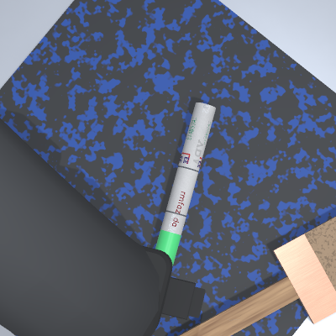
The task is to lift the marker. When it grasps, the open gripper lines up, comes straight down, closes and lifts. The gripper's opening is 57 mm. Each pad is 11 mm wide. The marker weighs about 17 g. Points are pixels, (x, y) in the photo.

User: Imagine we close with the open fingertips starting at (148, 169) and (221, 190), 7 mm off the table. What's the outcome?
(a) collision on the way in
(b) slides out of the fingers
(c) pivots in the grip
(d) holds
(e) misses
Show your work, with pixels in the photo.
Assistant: Way in: clear.
The fingers overlap it by 9 mm from their tips.
Width at the pads: 15 mm
Once gripped, the pads press on it head-on.
Weight: about 17 g
Center of mass: (181, 194), 11 mm horizontally from the middle of where it's gripped
The pads can hold that.
Answer: d
